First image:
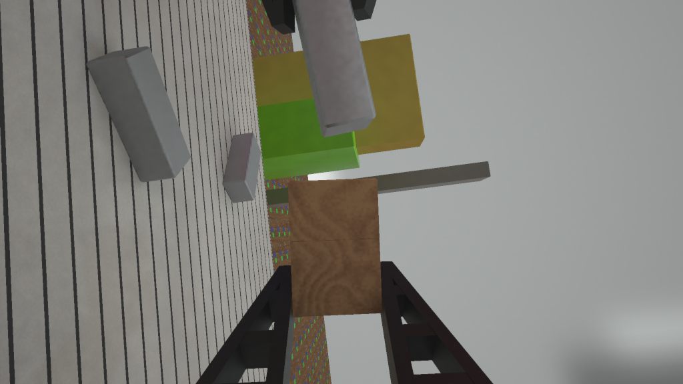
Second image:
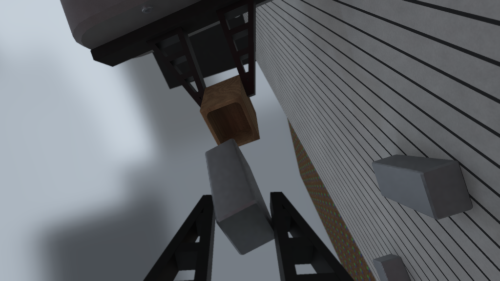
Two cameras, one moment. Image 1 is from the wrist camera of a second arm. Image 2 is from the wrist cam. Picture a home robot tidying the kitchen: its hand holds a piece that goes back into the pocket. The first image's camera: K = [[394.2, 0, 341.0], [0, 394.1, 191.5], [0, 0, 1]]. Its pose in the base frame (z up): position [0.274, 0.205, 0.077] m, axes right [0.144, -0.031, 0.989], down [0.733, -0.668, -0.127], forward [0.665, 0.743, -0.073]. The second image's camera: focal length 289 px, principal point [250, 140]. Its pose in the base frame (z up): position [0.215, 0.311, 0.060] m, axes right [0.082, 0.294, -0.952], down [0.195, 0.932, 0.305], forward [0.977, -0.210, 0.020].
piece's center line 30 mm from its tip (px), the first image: [322, 13]
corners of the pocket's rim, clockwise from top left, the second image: [204, 113], [238, 100], [255, 137], [223, 149]
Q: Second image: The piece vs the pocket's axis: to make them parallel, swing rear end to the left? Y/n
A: yes
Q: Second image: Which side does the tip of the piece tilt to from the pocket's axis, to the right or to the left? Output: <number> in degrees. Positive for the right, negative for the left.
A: -9
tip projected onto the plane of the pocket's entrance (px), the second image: [228, 143]
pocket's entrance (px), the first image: [332, 181]
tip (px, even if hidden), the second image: [227, 160]
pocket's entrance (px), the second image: [230, 126]
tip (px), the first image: [347, 128]
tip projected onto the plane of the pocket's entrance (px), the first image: [349, 181]
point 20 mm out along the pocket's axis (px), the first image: [329, 97]
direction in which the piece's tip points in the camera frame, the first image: [0.22, 0.98, 0.01]
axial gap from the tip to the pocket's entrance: 13.6 mm
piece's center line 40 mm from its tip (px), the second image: [248, 229]
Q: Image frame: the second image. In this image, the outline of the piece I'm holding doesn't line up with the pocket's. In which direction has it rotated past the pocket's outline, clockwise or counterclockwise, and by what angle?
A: Counterclockwise, 3°.
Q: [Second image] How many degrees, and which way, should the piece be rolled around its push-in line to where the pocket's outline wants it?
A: 3° clockwise.
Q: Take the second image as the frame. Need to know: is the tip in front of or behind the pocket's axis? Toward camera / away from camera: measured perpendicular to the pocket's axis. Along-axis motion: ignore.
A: behind
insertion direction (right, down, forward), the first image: [0.04, 1.00, 0.00]
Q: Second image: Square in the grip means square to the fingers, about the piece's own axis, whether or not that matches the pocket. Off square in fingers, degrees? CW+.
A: -24°
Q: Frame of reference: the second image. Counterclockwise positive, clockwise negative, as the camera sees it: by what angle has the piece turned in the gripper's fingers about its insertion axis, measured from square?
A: 24°
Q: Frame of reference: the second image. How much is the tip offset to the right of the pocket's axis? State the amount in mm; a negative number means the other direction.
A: -0.9
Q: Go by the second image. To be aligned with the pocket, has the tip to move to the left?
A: no
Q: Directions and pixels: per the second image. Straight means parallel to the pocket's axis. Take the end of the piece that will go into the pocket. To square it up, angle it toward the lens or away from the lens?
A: Toward the lens
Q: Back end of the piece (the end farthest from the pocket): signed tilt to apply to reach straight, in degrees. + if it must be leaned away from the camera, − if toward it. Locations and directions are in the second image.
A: 5°
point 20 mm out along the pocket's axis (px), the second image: [230, 150]
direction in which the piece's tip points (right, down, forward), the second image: [-0.21, -0.43, 0.88]
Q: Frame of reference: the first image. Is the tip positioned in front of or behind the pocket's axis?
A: behind
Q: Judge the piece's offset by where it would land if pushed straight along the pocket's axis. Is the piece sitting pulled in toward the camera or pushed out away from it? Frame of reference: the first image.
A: Pushed out away from the camera, 7.5 mm.
